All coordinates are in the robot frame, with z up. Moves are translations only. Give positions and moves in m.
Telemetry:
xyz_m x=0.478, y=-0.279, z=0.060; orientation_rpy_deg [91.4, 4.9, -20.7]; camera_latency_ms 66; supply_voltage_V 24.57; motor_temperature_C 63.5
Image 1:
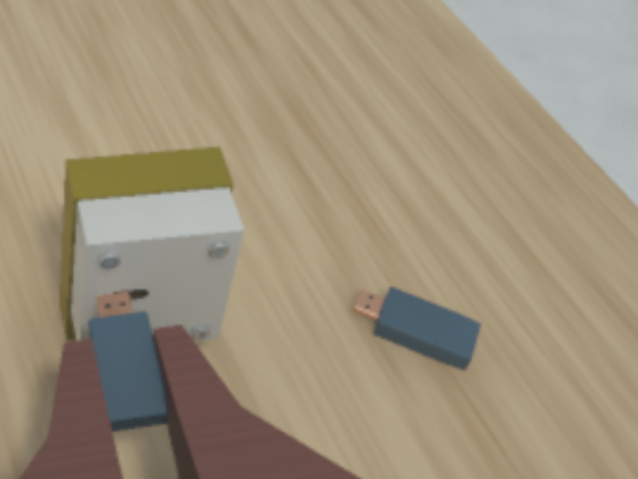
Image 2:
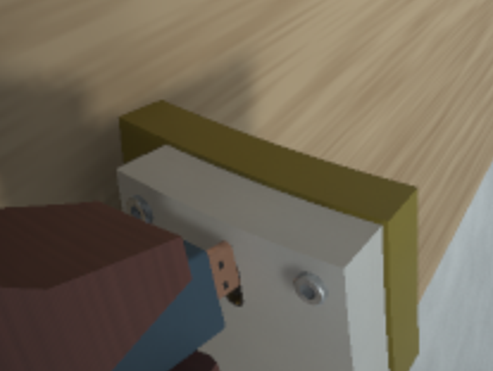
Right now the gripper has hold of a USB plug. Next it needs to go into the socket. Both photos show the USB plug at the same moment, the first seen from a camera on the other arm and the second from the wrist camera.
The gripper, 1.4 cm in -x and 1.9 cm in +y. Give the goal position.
x=0.464, y=-0.260, z=0.060
